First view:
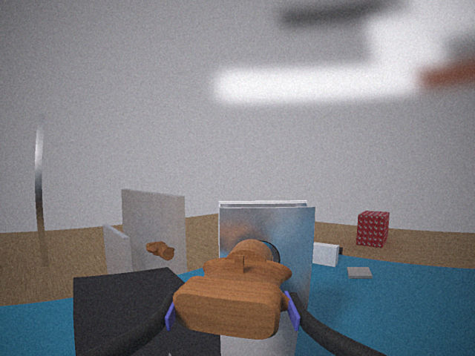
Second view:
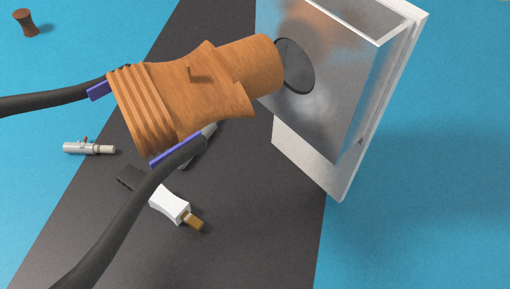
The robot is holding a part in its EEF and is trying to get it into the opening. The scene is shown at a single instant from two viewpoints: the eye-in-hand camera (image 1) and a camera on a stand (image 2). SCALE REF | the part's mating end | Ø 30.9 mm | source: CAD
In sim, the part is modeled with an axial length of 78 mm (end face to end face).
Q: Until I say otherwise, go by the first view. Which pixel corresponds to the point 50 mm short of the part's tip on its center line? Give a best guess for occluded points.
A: (236, 289)
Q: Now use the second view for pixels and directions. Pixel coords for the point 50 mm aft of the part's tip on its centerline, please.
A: (179, 94)
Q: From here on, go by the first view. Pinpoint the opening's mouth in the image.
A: (258, 261)
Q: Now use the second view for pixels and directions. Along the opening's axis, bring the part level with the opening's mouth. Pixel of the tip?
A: (284, 52)
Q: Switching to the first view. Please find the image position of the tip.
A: (252, 258)
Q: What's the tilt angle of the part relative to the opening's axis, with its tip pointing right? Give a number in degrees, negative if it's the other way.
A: 13.3
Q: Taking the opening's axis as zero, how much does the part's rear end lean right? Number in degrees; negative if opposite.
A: -13.3
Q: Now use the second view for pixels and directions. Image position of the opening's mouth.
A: (291, 67)
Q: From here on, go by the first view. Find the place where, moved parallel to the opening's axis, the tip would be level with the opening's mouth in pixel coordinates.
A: (250, 254)
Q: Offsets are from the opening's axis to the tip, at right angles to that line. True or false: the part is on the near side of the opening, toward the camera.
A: True
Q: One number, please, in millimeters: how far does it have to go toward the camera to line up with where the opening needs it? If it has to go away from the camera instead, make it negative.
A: -7.3 mm
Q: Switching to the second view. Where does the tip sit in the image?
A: (269, 61)
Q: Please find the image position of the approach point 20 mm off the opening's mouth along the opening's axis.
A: (264, 84)
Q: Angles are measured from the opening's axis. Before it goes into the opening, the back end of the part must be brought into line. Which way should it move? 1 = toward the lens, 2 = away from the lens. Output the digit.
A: 1
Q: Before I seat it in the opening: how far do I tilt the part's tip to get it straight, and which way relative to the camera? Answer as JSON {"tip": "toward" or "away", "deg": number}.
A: {"tip": "away", "deg": 8.9}
